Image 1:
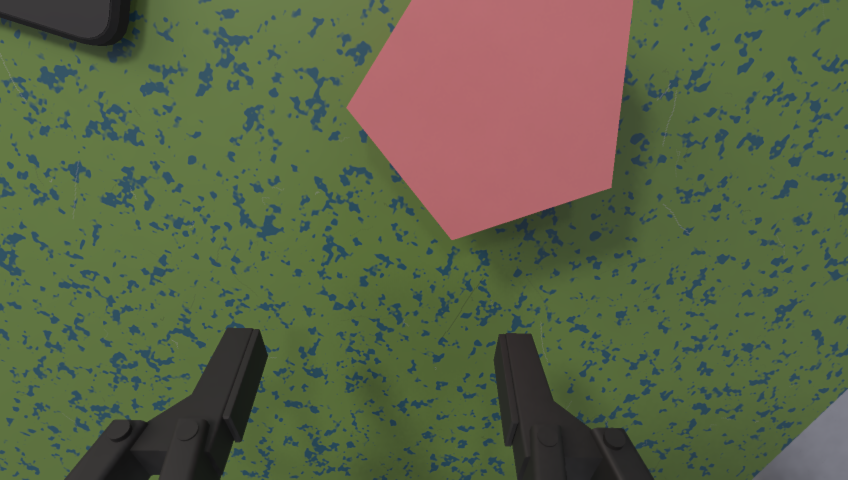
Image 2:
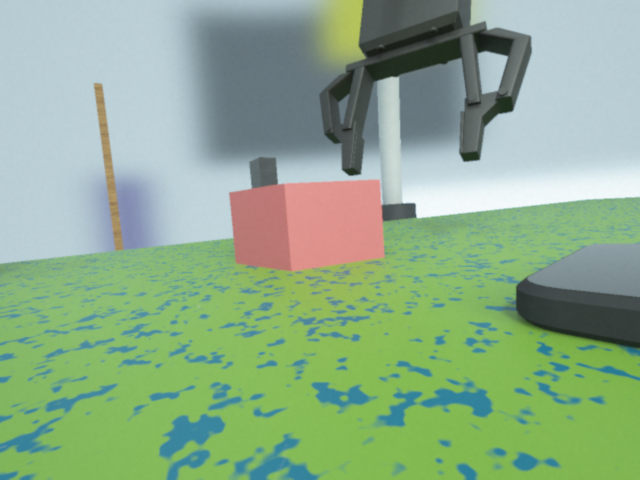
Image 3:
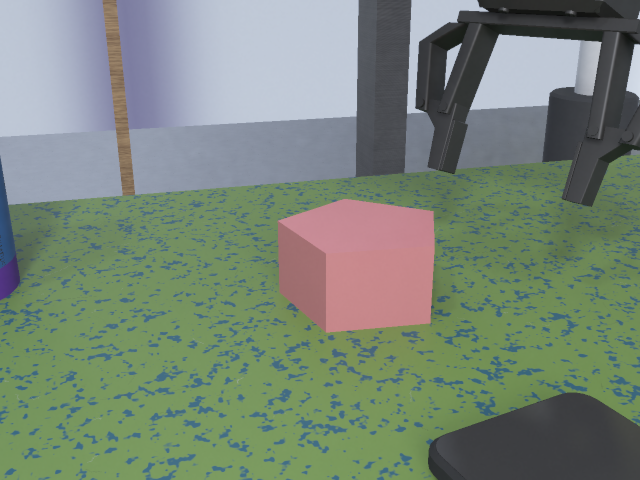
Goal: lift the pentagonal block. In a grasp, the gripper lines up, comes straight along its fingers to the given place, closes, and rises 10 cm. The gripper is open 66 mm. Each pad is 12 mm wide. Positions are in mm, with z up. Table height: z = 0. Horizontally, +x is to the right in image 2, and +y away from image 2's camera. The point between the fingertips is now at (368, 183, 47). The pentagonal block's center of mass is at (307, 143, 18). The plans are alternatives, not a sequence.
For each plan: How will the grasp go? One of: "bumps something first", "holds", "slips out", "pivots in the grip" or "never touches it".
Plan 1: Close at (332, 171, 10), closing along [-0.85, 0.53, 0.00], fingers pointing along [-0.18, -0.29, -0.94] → slips out
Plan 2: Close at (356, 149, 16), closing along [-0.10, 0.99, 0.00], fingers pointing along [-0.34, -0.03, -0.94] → never touches it
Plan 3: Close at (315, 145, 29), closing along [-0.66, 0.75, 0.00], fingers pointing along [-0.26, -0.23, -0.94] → bumps something first
